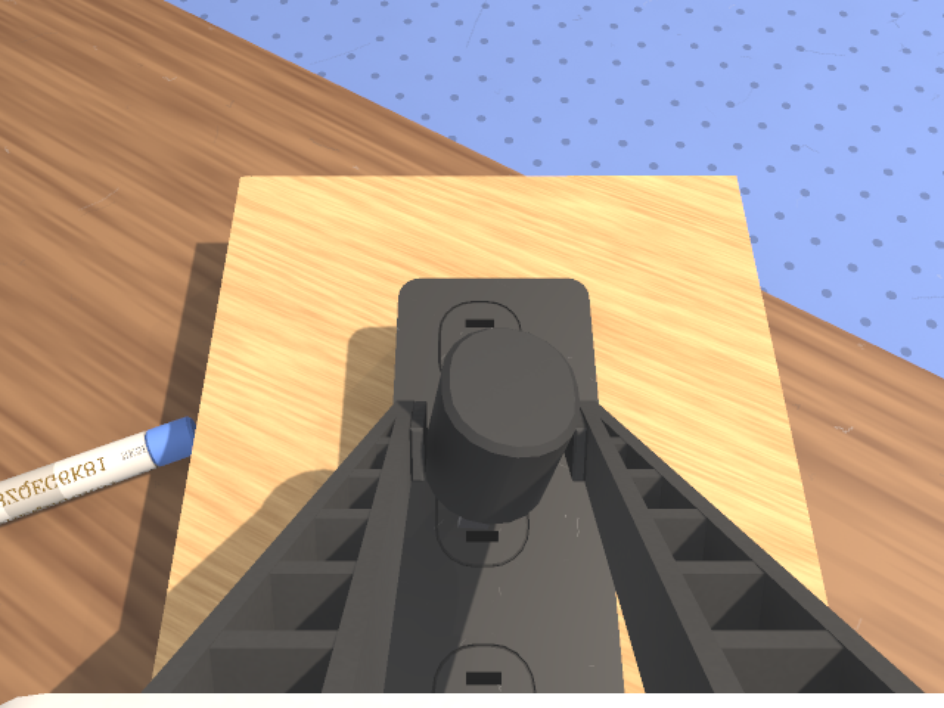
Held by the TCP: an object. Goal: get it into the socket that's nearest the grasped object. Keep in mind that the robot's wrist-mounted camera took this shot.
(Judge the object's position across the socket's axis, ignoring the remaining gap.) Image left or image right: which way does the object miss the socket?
Image left
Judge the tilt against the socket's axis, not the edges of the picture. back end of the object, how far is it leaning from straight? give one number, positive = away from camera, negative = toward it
+11.8°
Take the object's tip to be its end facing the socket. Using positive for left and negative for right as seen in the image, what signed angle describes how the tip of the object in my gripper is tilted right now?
9.2°
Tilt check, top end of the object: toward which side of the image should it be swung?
Left
